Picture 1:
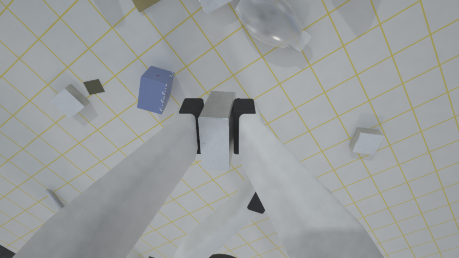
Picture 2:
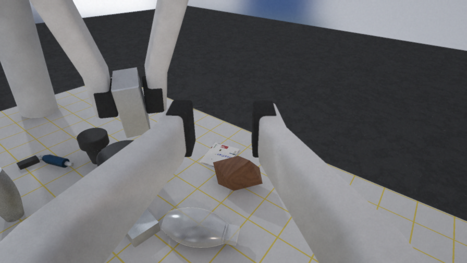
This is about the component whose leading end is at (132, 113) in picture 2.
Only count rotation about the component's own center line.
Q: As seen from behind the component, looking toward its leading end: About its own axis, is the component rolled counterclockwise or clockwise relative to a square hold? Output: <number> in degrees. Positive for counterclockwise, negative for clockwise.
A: -6
